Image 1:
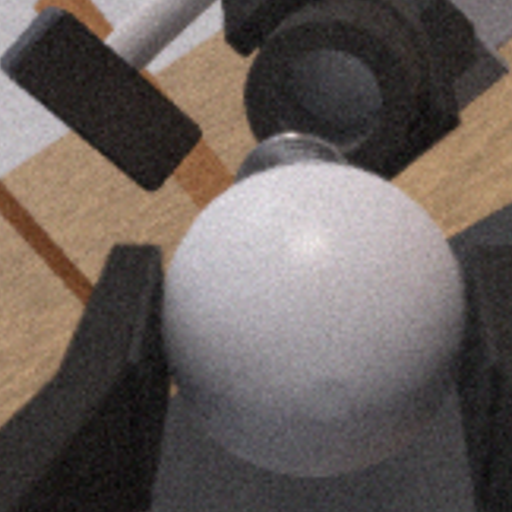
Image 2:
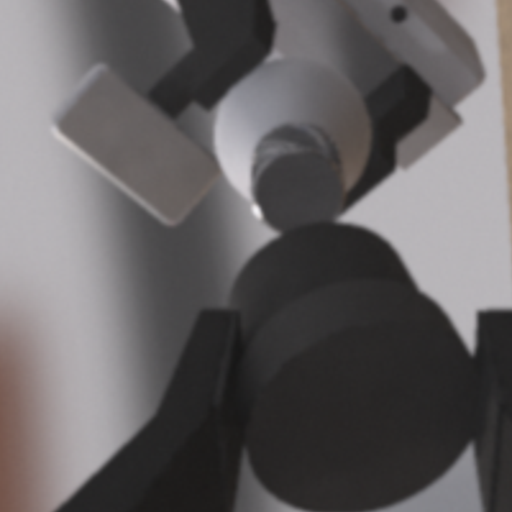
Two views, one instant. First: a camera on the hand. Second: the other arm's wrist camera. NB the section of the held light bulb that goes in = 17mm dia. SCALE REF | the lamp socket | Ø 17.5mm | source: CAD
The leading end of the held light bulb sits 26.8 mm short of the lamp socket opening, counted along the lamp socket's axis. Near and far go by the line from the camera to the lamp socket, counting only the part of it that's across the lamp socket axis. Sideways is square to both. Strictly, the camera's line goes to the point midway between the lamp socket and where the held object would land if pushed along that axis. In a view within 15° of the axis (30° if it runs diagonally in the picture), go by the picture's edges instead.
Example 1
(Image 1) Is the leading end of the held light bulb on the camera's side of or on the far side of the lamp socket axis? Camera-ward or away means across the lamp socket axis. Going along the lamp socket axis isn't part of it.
far side
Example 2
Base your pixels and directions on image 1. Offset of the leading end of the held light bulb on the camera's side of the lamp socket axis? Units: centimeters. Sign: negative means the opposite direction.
-0.47
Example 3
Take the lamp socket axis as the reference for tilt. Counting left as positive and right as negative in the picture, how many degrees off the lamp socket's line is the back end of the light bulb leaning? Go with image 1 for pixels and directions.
-12°
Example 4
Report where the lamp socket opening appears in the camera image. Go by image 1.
(327, 102)
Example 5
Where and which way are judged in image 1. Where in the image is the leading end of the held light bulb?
(293, 187)
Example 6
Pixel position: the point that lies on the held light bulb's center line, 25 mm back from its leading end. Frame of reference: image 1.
(306, 266)
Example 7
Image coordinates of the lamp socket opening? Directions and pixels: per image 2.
(319, 301)
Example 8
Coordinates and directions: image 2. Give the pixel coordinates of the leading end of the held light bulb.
(298, 194)
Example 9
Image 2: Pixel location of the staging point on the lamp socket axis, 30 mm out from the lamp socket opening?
(281, 207)
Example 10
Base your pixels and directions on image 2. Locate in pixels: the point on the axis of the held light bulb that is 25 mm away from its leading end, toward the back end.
(294, 151)
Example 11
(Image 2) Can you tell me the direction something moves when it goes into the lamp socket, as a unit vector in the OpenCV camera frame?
[0.26, 0.44, -0.86]
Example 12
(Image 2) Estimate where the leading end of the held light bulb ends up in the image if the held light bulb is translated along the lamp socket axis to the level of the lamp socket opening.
(335, 276)
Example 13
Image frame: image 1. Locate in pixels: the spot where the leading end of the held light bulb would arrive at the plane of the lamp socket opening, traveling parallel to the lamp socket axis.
(319, 129)
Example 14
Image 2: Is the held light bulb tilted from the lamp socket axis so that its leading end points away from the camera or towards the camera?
towards
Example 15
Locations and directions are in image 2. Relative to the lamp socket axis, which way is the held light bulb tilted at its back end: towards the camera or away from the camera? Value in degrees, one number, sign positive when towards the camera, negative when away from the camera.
-11
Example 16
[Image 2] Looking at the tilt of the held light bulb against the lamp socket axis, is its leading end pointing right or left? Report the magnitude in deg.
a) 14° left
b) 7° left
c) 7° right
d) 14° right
b
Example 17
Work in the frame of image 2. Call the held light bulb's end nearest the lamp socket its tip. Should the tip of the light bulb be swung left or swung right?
It should be swung right.
